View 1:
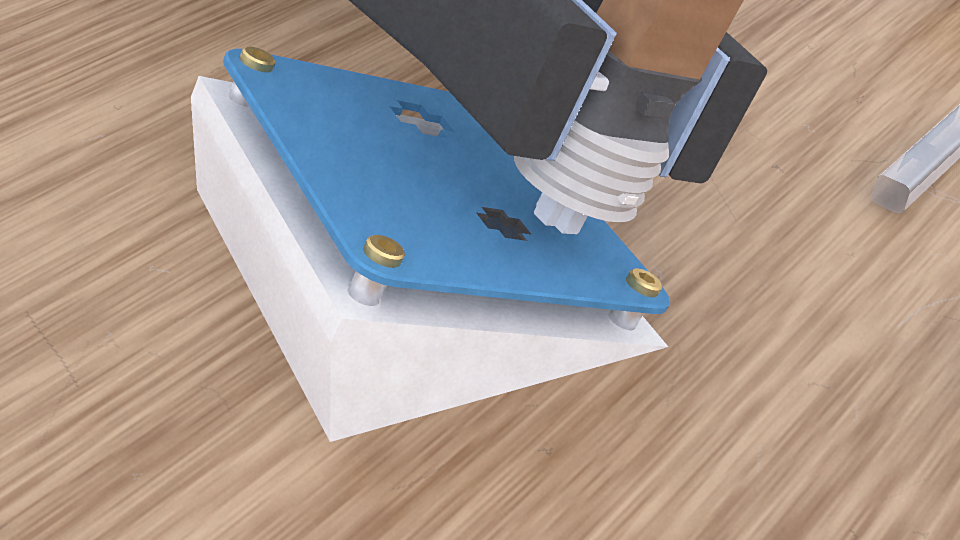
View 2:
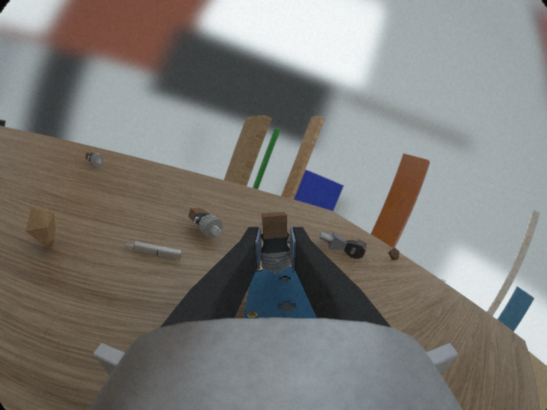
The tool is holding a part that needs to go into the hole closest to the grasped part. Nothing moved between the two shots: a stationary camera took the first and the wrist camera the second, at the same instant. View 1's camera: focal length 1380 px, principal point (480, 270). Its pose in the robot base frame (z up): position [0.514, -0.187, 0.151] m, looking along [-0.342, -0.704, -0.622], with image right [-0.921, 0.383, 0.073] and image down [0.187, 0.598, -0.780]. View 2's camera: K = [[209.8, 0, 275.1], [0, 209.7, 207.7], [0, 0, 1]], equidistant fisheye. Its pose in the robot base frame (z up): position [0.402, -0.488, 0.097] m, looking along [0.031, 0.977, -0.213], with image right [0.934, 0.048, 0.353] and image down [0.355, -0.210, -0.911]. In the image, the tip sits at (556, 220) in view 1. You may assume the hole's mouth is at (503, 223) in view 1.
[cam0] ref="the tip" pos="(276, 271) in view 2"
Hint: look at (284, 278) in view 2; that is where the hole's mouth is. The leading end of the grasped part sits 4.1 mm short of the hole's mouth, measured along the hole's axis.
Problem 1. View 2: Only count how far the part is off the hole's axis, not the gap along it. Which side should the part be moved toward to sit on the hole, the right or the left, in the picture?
right
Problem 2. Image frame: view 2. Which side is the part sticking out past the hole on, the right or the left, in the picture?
left
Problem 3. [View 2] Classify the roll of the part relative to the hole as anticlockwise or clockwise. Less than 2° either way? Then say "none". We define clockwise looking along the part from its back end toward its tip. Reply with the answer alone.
anticlockwise
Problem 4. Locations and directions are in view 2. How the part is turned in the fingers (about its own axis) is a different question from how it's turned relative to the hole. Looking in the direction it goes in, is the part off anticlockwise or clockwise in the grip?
anticlockwise
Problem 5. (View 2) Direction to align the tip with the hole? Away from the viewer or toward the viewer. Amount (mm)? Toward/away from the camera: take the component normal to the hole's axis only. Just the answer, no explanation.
toward, 4 mm
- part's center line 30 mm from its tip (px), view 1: (641, 60)
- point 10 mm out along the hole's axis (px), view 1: (530, 172)
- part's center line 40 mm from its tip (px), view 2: (274, 222)
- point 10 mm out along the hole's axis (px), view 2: (284, 267)
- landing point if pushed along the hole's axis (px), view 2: (276, 276)
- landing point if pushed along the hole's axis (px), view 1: (545, 241)
